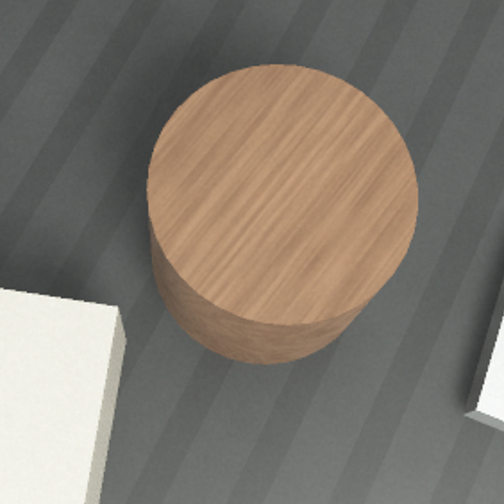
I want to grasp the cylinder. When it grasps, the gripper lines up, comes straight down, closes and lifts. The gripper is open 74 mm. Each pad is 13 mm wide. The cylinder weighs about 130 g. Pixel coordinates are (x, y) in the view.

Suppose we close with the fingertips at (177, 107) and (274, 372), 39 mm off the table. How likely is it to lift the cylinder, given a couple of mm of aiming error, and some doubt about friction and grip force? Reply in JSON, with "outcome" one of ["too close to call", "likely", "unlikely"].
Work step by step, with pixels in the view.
Way in: clear.
The fingers overlap it by 24 mm from their tips.
Width at the pads: 62 mm
Once gripped, the pads press on it about 15° from head-on.
Weight: about 130 g
Center of mass: (270, 223), 14 mm horizontally from the middle of where it's gripped
The pads can hold that.
Answer: {"outcome": "likely"}
